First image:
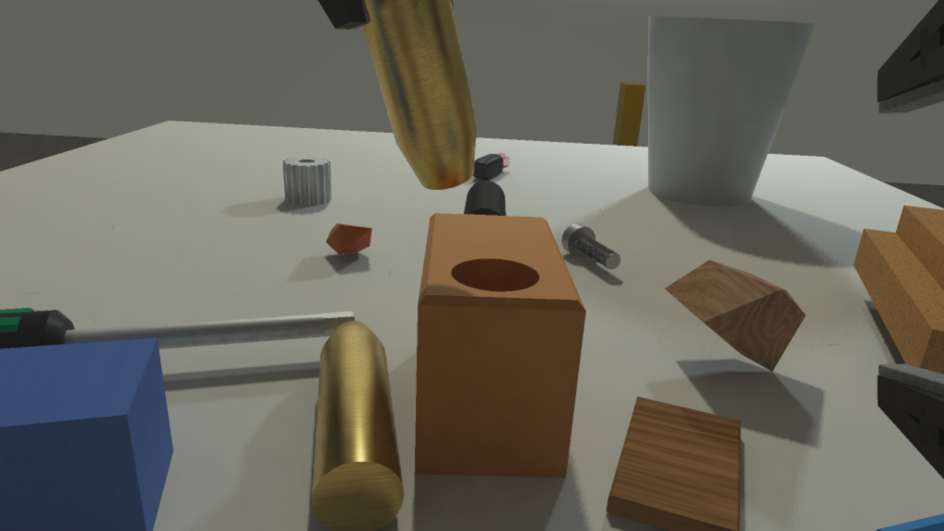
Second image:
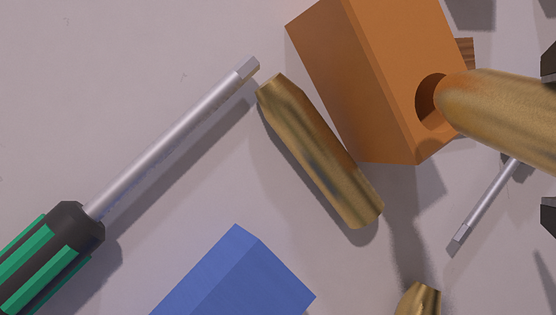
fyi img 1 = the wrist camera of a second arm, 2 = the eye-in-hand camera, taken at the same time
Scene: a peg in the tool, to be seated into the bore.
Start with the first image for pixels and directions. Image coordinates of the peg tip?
(447,176)
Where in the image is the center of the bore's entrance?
(495,274)
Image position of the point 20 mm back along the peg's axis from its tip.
(427,97)
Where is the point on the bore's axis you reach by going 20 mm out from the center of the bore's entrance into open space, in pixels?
(500,194)
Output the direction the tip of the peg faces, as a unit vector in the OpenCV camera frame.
[0.20, 0.81, 0.55]
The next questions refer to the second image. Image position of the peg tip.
(452,94)
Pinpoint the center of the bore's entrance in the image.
(438,102)
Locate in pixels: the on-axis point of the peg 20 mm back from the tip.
(500,110)
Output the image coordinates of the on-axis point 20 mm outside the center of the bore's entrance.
(483,96)
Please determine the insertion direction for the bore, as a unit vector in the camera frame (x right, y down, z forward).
[-0.35, -0.02, 0.94]
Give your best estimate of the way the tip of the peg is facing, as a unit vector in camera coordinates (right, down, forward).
[-0.24, -0.34, 0.91]
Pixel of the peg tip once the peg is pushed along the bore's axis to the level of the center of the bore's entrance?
(406,101)
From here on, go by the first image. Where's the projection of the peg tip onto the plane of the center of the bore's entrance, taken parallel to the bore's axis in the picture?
(444,261)
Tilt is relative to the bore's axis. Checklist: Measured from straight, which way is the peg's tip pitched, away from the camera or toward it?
The tip is pitched 13.7° away from the camera.
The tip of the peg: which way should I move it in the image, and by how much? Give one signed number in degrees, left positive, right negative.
13.9°
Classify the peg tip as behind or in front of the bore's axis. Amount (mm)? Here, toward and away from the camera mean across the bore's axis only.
6.8 mm behind
